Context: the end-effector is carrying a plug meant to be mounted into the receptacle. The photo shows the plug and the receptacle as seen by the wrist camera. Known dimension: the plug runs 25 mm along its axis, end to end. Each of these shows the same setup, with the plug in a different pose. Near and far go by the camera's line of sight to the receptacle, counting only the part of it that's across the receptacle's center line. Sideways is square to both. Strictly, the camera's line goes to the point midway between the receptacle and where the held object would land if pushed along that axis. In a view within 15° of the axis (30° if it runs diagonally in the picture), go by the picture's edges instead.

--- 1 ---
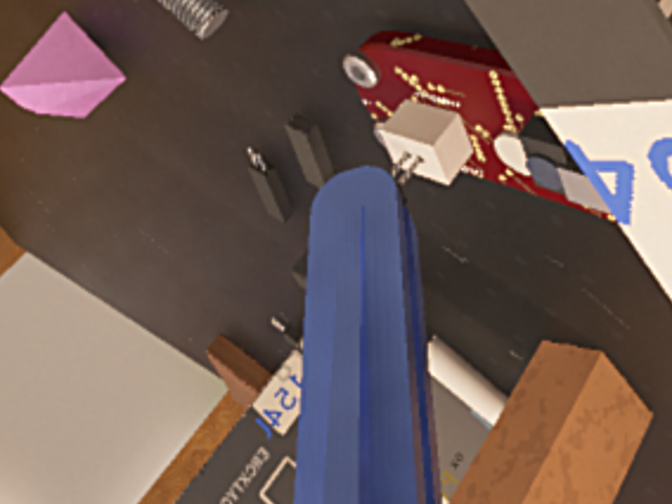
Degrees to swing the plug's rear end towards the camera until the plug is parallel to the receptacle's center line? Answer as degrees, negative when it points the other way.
0
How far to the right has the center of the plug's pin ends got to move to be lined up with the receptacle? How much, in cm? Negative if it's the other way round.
0.00
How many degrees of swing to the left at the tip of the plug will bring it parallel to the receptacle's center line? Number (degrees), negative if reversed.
0

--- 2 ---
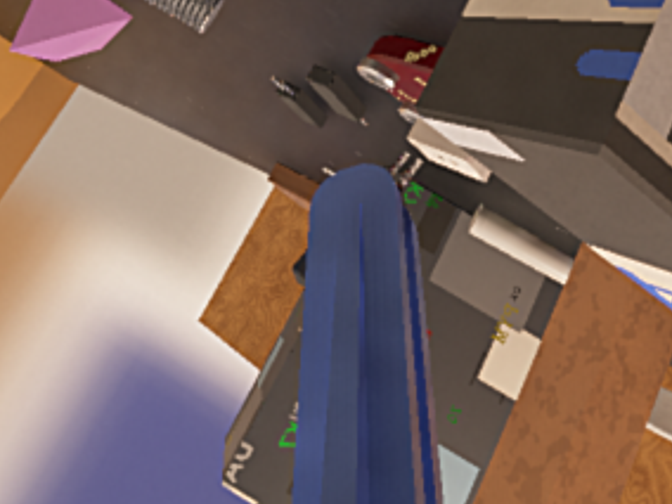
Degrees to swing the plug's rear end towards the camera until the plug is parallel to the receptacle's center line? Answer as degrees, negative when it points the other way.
-17
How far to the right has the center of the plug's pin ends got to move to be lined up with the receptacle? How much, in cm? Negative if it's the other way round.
0.47
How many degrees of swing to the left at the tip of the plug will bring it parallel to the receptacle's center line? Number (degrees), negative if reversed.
10

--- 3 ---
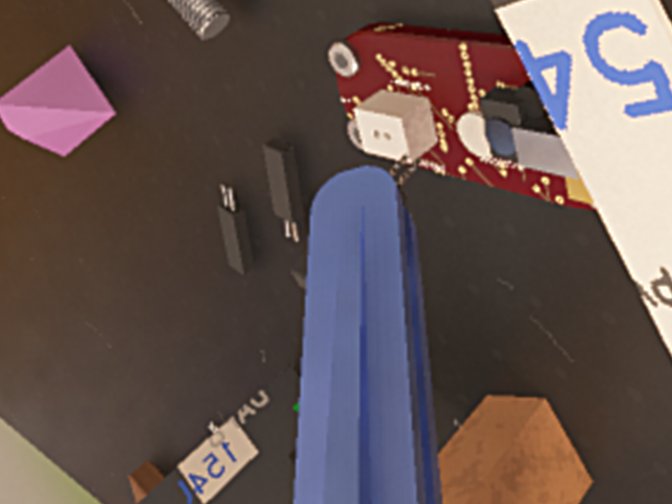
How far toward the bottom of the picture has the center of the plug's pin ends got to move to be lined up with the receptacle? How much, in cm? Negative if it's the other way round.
-0.57
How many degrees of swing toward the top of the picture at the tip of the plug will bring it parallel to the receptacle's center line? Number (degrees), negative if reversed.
-12
